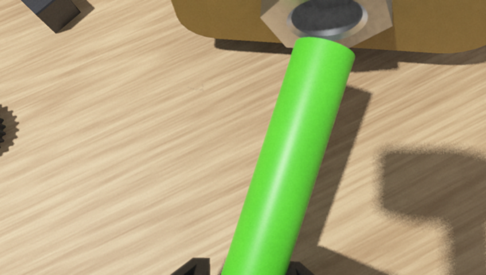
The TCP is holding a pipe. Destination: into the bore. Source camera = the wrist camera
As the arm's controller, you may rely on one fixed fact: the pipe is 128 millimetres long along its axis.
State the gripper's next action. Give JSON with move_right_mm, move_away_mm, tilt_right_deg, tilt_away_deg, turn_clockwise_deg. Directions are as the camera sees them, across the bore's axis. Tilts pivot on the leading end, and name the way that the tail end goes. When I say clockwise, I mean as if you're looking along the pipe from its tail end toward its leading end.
{"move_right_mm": 0.2, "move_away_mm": -0.6, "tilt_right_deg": 16, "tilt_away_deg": -9, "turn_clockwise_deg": 0}
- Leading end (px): (324, 50)
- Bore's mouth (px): (325, 21)
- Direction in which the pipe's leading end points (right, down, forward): [0.30, -0.95, 0.00]
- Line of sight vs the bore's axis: 58°
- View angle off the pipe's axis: 72°
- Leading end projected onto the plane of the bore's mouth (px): (325, 22)
